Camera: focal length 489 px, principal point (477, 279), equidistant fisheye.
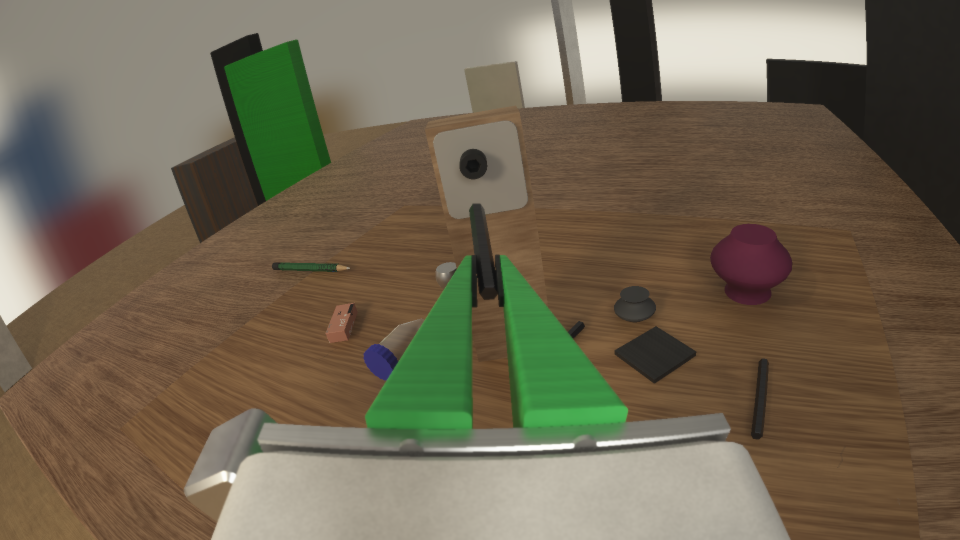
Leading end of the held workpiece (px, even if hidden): (476, 209)
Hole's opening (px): (473, 166)
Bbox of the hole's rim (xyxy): [466, 159, 480, 172]
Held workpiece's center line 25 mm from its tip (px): (480, 237)
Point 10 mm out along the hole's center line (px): (473, 172)
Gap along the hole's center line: 44 mm
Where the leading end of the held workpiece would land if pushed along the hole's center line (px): (475, 179)

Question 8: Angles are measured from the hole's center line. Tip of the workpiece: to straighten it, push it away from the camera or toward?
Away

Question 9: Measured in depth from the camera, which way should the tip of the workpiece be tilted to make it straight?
Away from the camera

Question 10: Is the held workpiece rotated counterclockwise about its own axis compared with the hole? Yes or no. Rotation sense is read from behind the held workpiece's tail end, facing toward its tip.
No

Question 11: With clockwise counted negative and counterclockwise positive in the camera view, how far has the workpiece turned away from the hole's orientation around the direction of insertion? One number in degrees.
-10°

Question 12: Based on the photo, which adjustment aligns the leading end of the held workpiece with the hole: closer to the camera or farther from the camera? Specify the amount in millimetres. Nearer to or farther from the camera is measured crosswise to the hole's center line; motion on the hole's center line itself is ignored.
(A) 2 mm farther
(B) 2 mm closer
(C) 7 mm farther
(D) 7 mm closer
D

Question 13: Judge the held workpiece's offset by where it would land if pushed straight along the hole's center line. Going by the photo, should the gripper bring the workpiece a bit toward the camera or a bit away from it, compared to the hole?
A bit toward the camera, 7 mm.

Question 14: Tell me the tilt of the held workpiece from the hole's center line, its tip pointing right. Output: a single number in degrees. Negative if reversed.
-3

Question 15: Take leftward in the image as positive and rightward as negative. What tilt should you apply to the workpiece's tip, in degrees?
-3°
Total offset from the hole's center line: 7 mm
